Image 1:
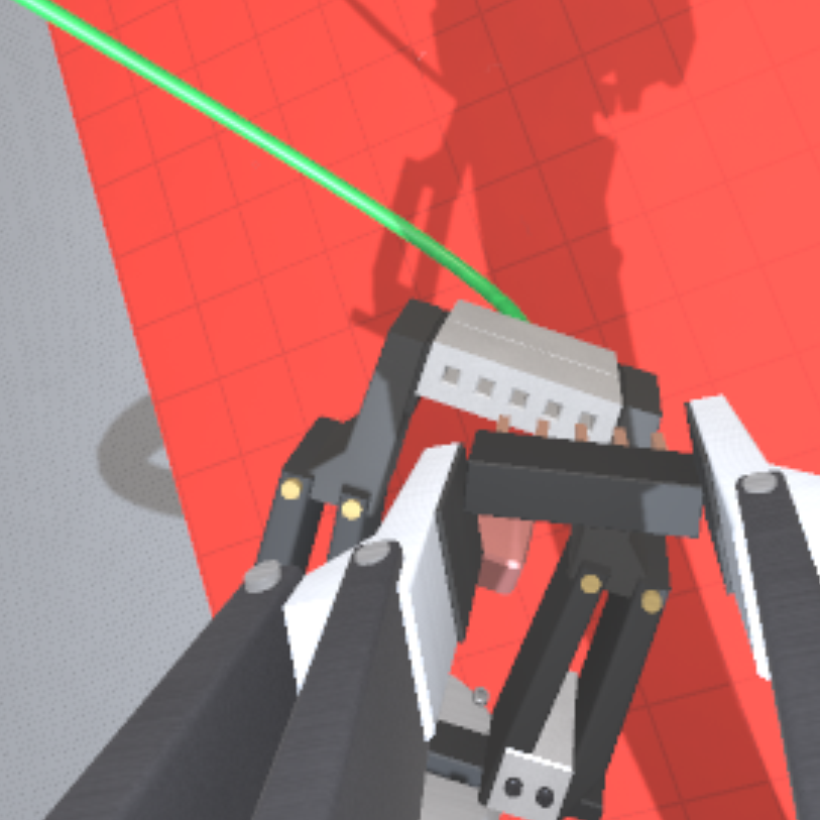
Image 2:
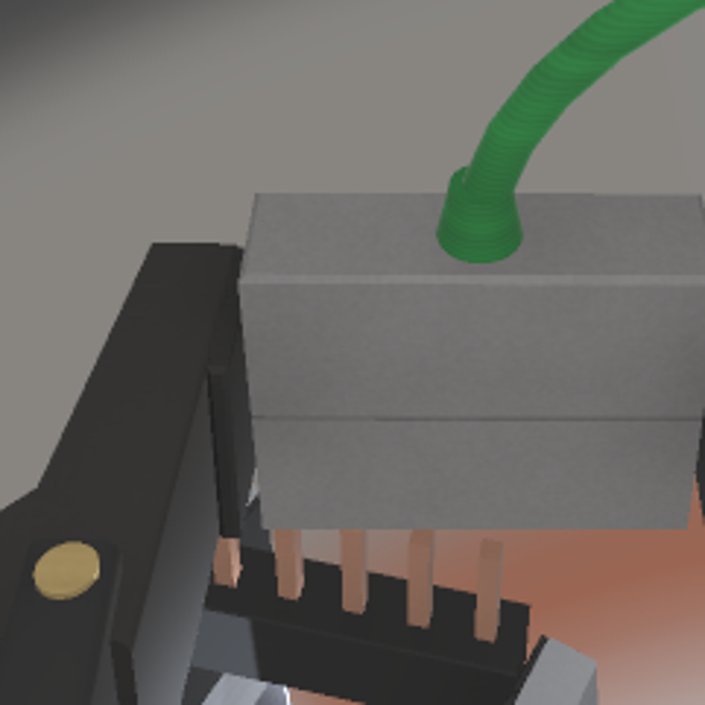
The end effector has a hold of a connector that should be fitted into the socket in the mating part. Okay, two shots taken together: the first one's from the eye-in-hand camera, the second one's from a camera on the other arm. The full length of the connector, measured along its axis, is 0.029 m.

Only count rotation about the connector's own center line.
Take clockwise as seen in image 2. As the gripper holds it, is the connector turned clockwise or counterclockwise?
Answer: counterclockwise
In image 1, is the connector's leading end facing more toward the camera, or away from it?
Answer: away
